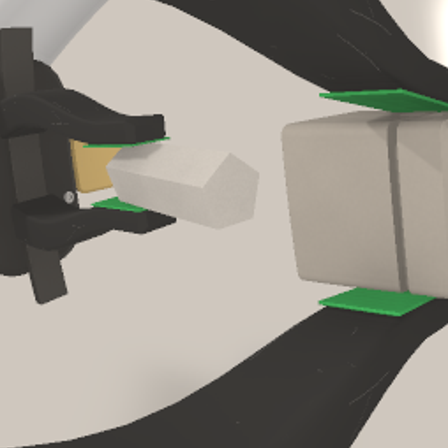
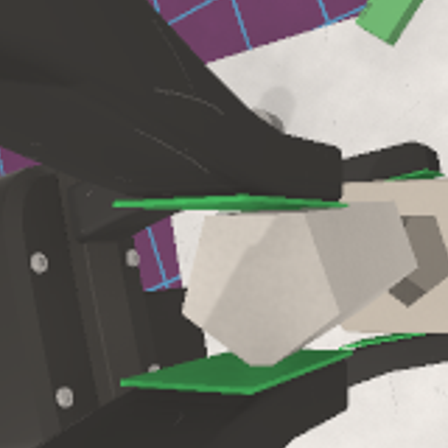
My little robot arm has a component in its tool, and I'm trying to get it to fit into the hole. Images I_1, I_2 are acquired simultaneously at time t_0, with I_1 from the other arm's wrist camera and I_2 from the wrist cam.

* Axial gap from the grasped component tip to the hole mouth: 30.9 mm
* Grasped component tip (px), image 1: [233, 192]
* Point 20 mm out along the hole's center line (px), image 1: [260, 186]
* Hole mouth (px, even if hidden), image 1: [330, 189]
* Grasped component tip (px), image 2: [362, 249]
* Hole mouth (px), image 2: [407, 256]
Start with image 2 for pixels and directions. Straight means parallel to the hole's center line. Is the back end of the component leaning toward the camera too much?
Yes
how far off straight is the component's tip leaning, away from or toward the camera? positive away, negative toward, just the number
+6°
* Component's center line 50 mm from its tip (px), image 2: [263, 284]
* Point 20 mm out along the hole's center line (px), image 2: [375, 260]
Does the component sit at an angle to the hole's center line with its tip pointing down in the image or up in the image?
Up
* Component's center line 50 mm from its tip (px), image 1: [135, 171]
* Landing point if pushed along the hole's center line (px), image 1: [335, 198]
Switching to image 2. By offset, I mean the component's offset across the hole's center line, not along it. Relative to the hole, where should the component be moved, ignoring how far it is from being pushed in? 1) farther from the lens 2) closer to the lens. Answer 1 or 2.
1
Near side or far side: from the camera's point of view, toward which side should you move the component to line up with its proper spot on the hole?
Far side
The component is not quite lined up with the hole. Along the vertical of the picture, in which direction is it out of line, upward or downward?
Upward
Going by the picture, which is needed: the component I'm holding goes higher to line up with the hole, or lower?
lower
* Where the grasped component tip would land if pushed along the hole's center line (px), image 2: [413, 246]
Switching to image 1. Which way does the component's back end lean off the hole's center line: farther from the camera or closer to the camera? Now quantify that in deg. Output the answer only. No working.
Farther, 5 deg
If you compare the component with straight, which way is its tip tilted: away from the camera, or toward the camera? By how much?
Toward the camera, 5 degrees
